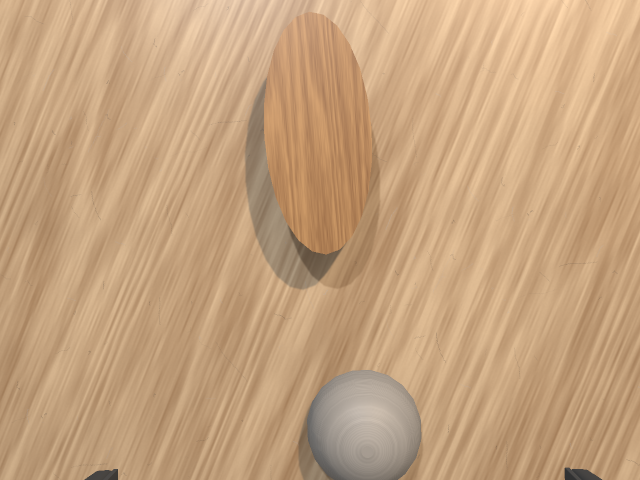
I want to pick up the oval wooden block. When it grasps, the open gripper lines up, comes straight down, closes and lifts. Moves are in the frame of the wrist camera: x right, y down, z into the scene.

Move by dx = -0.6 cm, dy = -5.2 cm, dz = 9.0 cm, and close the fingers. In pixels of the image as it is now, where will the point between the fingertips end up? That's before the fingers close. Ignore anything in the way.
[315, 246]

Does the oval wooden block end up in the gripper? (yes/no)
no

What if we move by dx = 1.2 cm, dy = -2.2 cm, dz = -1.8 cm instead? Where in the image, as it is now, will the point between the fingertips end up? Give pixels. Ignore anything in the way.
[406, 410]

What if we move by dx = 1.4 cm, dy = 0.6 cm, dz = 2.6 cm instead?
[384, 453]

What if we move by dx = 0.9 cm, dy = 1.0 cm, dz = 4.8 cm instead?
[360, 433]
